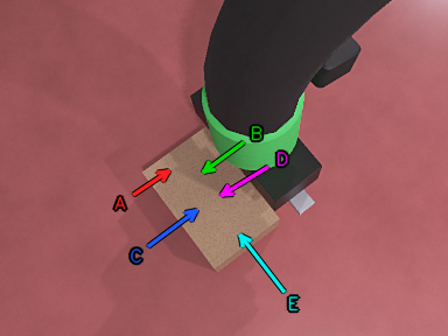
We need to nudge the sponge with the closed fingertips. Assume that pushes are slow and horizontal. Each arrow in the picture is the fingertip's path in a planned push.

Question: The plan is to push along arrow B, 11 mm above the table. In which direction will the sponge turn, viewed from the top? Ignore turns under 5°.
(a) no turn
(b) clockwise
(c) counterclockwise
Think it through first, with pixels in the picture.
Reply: The push goes from (242, 143) to (204, 171).
In the picture, it goes mostly left.
The center of mass is at (211, 199).
The push's line passes above the center of mass.
Pushing left, above the center of mass, turns it counterclockwise.
Answer: c
